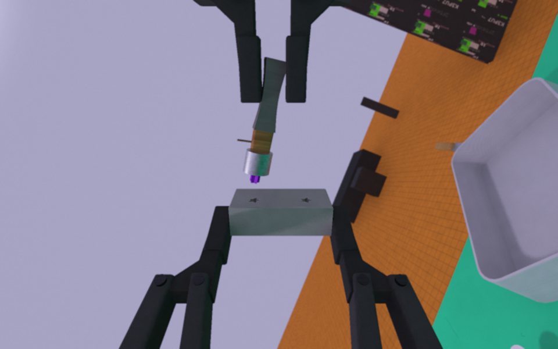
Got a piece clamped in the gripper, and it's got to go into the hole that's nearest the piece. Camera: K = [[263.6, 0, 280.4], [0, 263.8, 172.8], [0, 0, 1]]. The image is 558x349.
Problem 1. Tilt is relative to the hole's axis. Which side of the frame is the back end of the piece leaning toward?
Right

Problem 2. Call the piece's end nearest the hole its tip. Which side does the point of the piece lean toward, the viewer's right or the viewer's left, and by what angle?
The viewer's left, 12°

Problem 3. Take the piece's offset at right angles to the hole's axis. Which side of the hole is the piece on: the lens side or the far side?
the far side

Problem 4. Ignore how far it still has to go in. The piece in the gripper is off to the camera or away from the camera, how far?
Away from the camera, 4.0 mm.
